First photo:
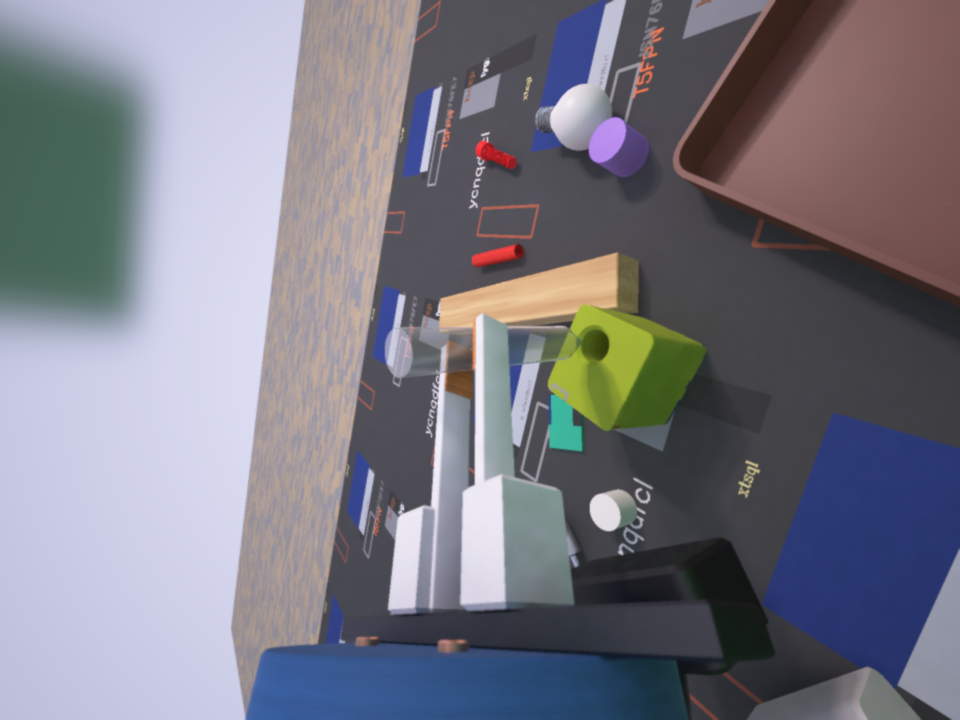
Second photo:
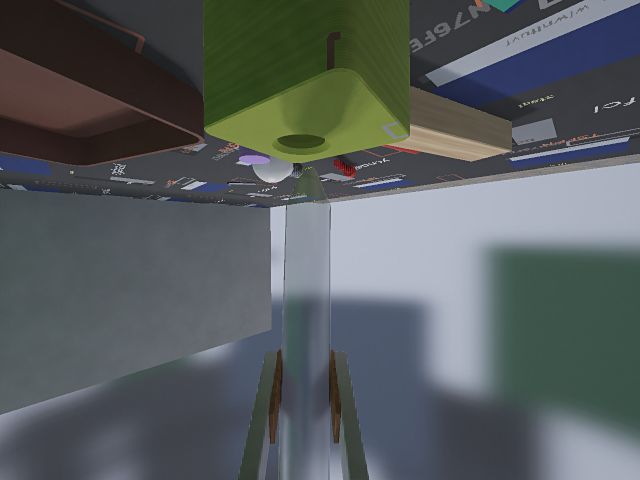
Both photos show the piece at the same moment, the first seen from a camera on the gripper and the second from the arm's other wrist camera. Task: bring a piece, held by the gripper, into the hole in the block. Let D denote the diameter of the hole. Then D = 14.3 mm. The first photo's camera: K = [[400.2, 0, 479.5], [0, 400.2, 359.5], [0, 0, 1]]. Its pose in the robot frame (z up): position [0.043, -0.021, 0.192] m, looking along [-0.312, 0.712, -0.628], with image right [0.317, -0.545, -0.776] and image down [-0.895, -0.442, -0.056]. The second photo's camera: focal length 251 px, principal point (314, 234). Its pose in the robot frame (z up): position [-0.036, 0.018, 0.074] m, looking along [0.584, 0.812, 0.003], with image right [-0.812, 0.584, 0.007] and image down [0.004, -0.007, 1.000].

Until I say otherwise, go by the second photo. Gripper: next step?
Tilt the piece's tail end 8° away from the camera, pivoting on its tip. Move the piece 2 mm left and 2 mm towards the camera. Then slide it straight in.
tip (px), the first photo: (578, 342)
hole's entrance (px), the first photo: (592, 345)
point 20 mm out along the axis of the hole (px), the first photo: (562, 341)
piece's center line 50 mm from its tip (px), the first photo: (496, 347)
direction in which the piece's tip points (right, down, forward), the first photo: [0.72, -0.06, 0.69]
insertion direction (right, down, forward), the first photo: [0.78, 0.06, 0.63]
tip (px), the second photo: (308, 167)
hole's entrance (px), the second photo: (301, 145)
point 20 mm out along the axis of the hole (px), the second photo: (302, 212)
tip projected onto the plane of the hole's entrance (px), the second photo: (308, 148)
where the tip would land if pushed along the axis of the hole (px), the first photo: (586, 343)
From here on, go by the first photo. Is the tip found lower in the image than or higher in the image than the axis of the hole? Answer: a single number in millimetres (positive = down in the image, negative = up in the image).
-1
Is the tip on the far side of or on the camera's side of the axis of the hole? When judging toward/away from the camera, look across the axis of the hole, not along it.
far side
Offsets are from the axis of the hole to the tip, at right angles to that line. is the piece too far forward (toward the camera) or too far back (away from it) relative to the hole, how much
too far back, 3 mm
